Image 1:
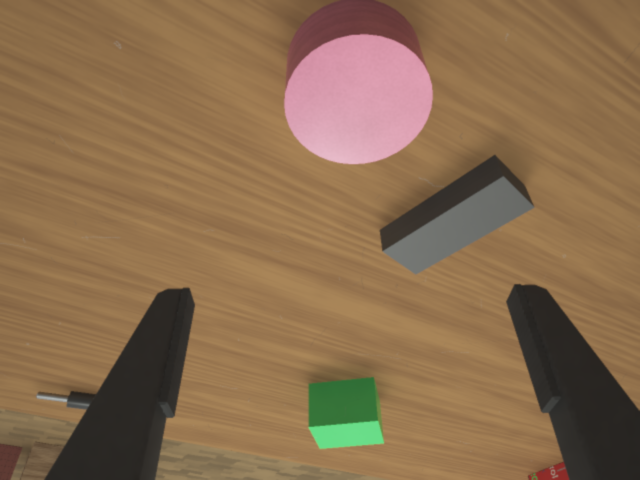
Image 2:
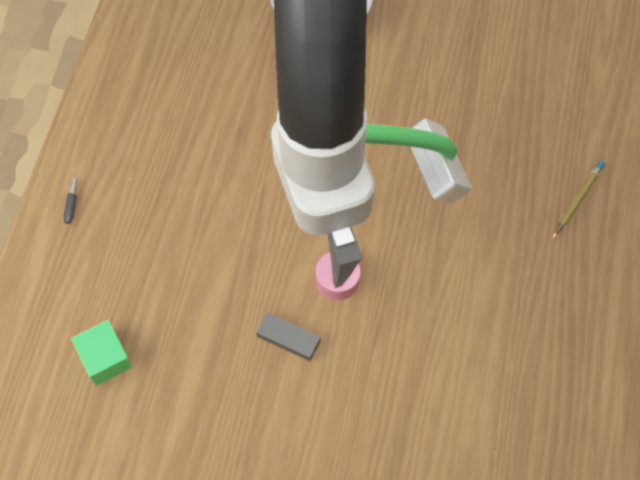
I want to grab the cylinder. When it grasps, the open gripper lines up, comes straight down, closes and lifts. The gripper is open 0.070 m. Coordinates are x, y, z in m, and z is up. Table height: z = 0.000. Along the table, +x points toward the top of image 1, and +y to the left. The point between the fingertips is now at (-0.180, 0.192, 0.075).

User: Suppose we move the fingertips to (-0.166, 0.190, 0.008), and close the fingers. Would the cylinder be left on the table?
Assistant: No

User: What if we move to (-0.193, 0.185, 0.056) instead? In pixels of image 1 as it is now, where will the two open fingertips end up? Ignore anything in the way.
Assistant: (241, 264) and (503, 261)

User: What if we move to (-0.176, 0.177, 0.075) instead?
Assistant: (261, 283) and (585, 280)

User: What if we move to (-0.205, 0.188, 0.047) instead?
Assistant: (238, 266) and (475, 264)

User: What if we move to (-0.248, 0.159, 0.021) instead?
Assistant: (330, 283) and (507, 281)

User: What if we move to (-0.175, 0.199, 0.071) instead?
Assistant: (160, 265) and (481, 261)

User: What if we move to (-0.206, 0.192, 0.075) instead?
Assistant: (211, 353) and (482, 350)

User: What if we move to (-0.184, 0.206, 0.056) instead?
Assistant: (149, 243) and (428, 240)
